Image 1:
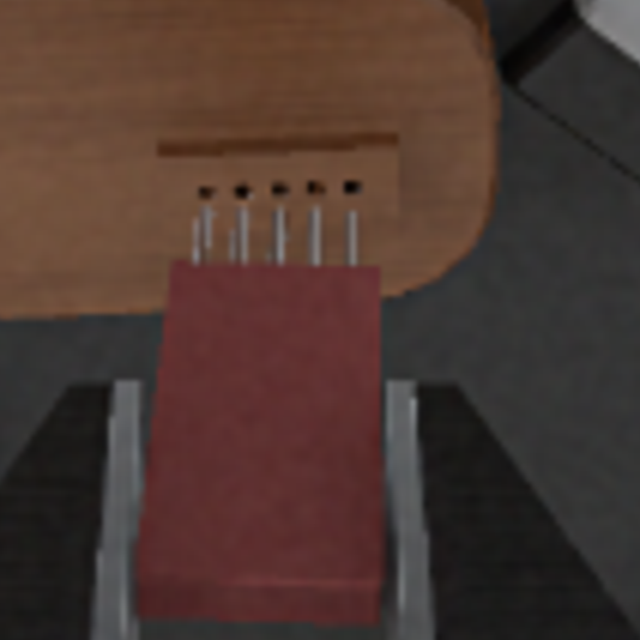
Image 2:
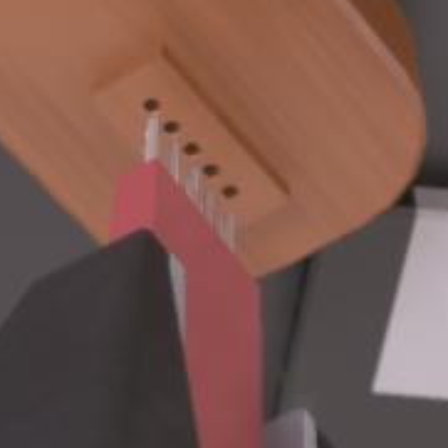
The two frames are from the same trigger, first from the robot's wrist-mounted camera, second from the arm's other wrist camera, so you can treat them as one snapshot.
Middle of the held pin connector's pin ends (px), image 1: (279, 213)
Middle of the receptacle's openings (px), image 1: (279, 191)
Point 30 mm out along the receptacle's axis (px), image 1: (282, 501)
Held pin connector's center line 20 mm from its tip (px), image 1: (268, 413)
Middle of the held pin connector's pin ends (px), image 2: (191, 171)
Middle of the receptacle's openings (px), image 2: (191, 150)
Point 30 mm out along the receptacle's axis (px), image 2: (192, 437)
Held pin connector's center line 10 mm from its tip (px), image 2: (188, 254)
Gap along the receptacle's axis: 2.6 mm
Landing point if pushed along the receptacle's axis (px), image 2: (191, 150)
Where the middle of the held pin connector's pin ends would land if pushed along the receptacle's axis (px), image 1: (279, 191)
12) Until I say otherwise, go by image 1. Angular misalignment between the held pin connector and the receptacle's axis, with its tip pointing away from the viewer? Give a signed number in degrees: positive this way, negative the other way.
0
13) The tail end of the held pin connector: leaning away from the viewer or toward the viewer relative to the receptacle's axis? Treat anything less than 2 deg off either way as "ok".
ok
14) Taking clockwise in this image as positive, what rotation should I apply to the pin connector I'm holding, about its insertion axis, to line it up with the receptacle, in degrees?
-3°
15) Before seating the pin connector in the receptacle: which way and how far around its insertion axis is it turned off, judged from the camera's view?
clockwise 3°
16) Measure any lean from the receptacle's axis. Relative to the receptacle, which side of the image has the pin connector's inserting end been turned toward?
Right
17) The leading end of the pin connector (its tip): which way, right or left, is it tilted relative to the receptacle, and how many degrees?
Right, 2°
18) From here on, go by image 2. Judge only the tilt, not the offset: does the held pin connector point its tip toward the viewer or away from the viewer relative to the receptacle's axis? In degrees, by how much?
Away, 2 deg
